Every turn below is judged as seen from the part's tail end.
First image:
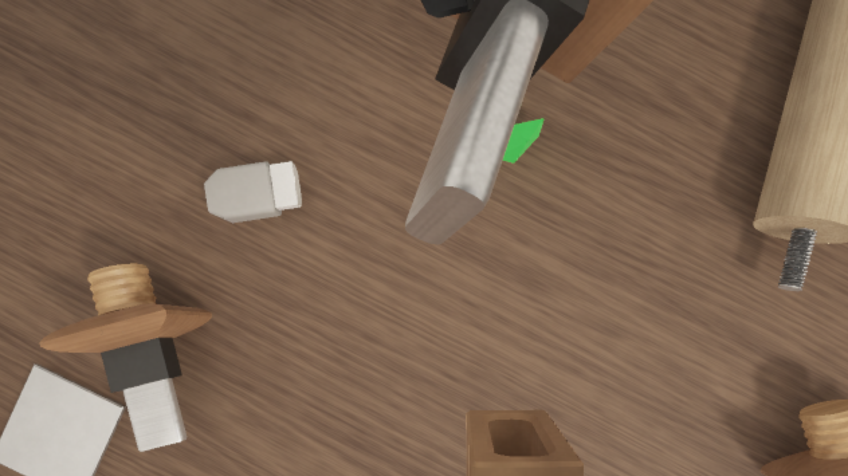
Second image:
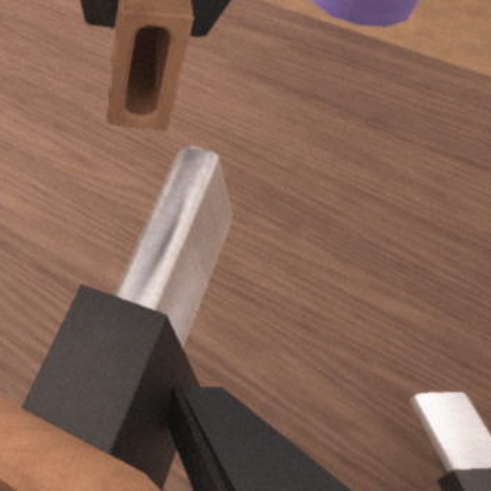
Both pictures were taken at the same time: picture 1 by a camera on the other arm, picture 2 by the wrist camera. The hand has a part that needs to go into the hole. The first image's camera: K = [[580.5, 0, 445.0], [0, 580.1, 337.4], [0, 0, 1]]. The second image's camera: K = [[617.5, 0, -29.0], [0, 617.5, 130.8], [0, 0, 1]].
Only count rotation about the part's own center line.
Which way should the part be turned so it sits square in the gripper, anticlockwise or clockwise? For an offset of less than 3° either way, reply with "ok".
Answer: Clockwise
